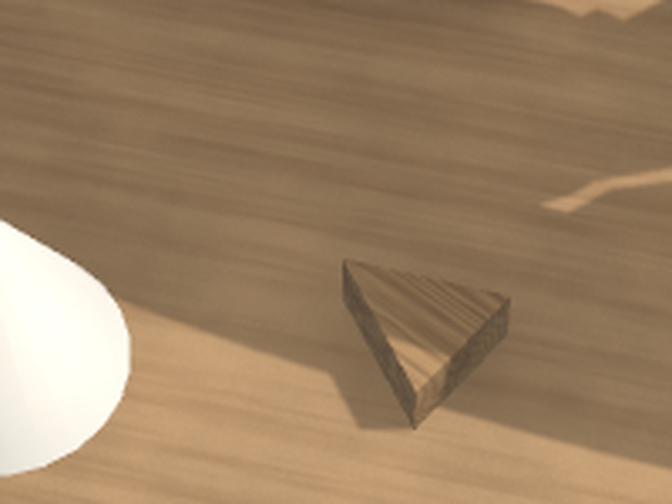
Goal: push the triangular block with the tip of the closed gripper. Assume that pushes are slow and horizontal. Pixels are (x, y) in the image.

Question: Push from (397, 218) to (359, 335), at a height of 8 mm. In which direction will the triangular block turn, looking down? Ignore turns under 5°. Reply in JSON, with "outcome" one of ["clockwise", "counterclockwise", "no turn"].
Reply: {"outcome": "counterclockwise"}
